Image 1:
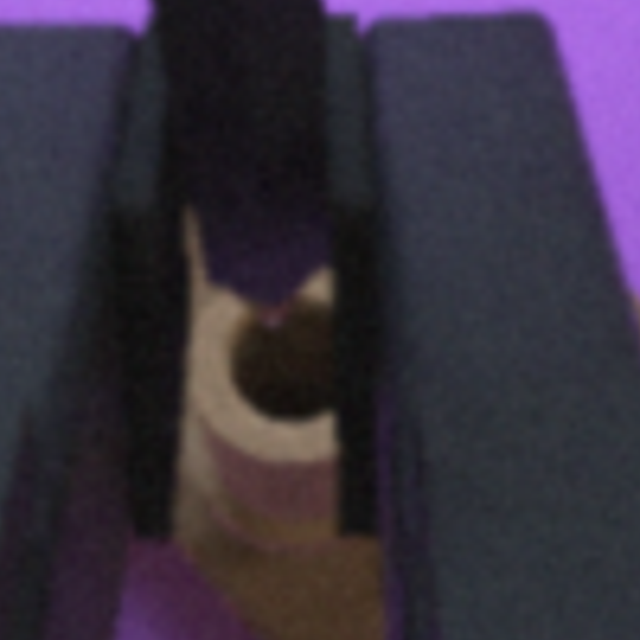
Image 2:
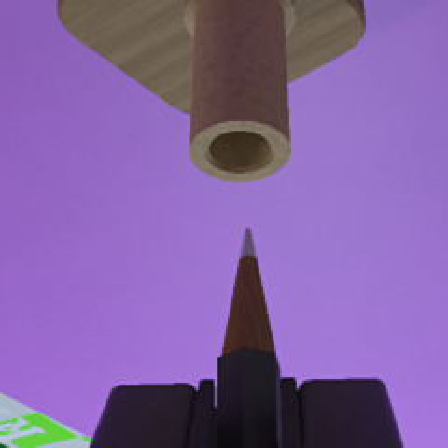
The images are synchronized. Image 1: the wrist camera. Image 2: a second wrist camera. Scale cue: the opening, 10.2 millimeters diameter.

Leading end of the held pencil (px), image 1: (272, 320)
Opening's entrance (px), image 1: (292, 362)
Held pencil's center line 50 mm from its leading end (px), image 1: (246, 93)
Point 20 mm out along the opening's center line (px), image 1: (287, 299)
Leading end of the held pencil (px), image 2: (247, 229)
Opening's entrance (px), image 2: (240, 152)
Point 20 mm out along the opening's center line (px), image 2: (240, 262)
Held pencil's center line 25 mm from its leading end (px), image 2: (249, 390)
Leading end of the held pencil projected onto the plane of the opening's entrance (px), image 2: (247, 151)
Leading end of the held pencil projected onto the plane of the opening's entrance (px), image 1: (277, 364)
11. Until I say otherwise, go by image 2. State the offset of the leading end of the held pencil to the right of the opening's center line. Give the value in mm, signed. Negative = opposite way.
+1
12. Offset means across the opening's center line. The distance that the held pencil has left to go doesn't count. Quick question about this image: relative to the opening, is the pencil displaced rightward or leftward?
It's displaced rightward.
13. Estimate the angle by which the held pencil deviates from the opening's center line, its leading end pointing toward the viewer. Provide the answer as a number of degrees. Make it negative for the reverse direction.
0
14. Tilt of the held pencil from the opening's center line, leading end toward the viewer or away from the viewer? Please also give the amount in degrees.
0°
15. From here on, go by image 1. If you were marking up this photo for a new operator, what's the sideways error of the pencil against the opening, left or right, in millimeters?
Left, 1 mm
